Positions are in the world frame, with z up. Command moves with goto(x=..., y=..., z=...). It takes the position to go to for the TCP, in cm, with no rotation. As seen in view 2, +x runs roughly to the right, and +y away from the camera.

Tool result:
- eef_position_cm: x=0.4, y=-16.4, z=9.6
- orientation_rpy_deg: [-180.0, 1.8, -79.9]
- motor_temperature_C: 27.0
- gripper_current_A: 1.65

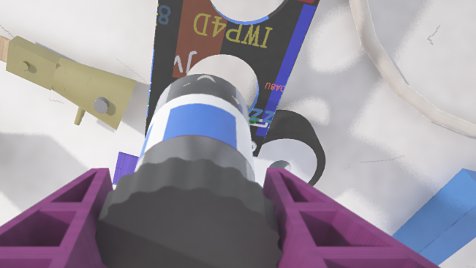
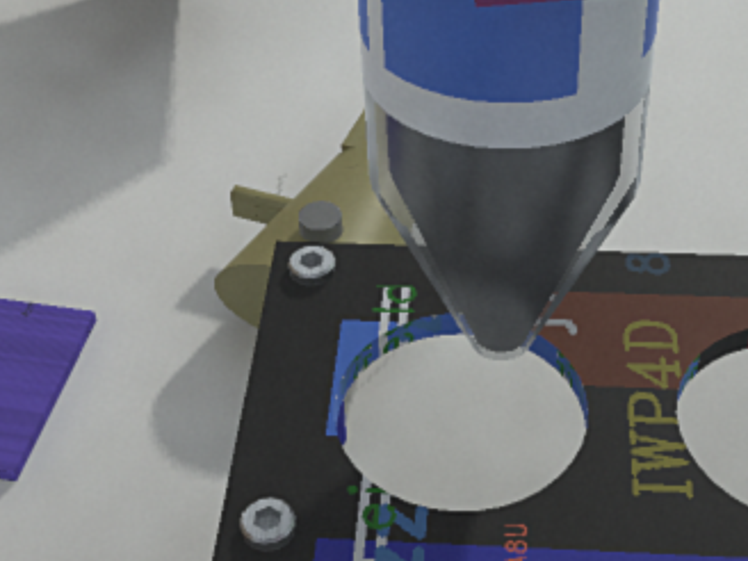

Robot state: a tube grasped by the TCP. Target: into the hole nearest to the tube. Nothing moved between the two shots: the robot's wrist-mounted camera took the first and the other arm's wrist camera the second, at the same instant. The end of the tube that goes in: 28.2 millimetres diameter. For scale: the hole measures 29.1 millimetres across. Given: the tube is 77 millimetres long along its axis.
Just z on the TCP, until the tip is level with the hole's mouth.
goto(x=0.4, y=-16.4, z=9.2)
